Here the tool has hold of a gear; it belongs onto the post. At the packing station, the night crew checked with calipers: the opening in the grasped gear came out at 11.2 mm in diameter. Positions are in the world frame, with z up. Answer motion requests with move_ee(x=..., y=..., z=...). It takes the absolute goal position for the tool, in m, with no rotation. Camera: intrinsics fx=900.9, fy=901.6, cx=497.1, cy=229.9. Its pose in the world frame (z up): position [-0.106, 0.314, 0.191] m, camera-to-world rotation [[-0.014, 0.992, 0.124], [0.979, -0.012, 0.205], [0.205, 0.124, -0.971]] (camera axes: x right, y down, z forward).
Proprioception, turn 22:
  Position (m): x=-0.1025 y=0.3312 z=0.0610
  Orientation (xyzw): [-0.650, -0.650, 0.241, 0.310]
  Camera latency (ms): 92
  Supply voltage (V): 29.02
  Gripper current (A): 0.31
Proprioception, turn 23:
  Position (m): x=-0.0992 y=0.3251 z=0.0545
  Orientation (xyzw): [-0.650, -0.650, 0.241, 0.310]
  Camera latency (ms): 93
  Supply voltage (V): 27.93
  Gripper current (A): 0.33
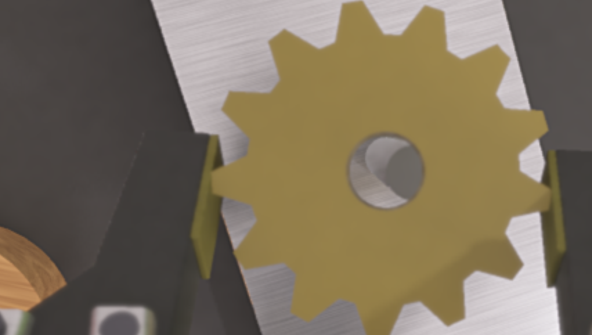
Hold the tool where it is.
move_ee(x=-0.0992, y=0.3251, z=0.0545)
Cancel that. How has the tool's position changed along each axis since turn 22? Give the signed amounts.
x=0.0033 y=-0.0061 z=-0.0065
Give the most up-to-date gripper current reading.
0.33 A
